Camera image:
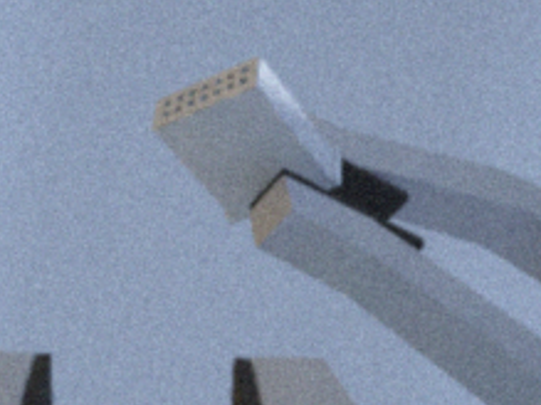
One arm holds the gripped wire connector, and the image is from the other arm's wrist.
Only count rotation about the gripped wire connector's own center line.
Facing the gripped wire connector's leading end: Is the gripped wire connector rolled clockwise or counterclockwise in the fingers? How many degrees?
Clockwise, 13°
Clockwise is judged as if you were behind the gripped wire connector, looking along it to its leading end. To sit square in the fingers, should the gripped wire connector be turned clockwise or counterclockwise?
Clockwise
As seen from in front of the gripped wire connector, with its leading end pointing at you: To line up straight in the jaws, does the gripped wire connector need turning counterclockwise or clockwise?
Counterclockwise
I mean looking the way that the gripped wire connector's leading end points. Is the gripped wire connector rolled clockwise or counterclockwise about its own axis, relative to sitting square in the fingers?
Counterclockwise
